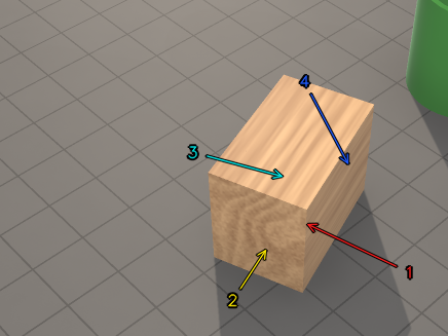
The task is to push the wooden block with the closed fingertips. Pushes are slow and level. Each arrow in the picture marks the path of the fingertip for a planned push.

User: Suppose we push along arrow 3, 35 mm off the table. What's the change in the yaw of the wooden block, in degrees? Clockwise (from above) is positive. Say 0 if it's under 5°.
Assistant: 0

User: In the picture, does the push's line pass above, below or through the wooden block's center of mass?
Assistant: Through it

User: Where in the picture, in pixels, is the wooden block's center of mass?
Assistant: [293, 181]

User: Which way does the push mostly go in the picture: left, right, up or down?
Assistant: right

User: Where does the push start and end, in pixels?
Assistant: From [206, 156] to [281, 176]
